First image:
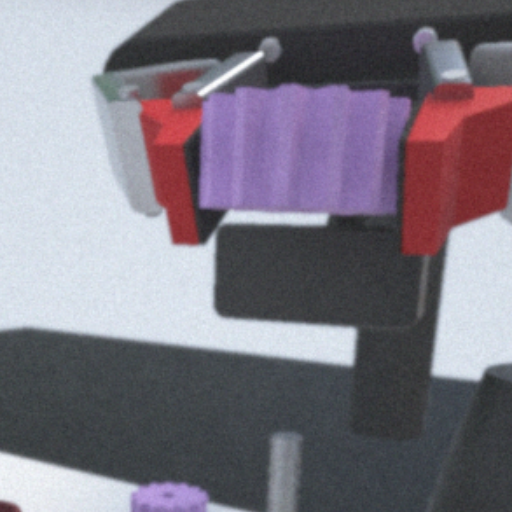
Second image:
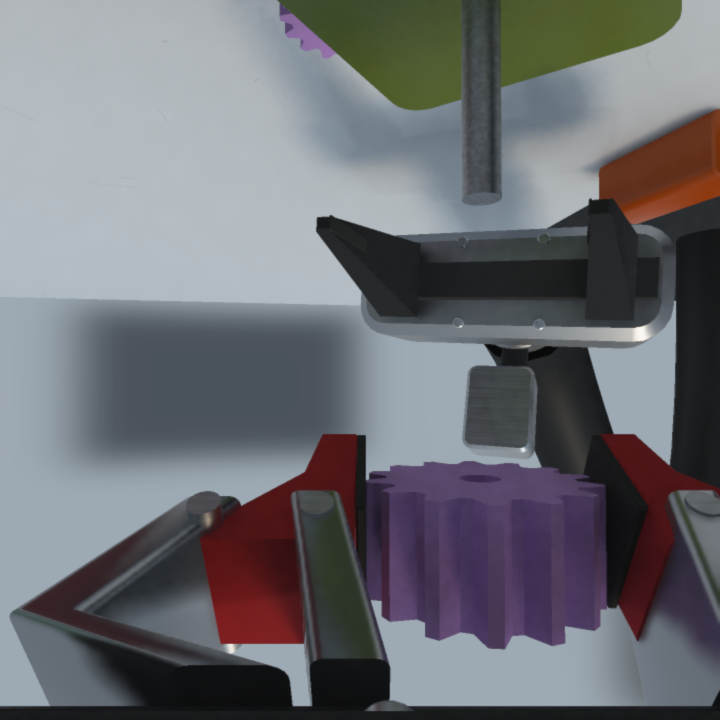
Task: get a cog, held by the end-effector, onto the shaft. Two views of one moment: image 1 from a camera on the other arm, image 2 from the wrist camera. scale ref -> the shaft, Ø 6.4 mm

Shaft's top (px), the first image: [287, 436]
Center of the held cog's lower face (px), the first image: [298, 210]
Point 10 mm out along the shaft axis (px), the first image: [290, 391]
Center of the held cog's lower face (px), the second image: [479, 478]
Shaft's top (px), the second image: [481, 199]
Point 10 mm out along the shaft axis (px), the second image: [481, 259]
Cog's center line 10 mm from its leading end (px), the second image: [480, 538]
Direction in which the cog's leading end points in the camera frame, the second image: [0.00, -1.00, 0.02]
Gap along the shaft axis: 46.5 mm
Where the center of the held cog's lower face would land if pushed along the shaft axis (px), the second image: [478, 205]
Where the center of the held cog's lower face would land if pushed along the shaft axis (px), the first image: [283, 439]
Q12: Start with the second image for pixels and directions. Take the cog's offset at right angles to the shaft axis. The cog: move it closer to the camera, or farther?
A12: Closer
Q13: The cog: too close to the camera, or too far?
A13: Too far
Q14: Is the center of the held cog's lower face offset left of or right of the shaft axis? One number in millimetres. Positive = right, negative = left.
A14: -0.5
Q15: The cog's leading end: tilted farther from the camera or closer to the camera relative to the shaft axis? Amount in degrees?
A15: 0 deg
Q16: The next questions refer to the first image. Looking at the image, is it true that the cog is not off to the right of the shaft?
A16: Yes
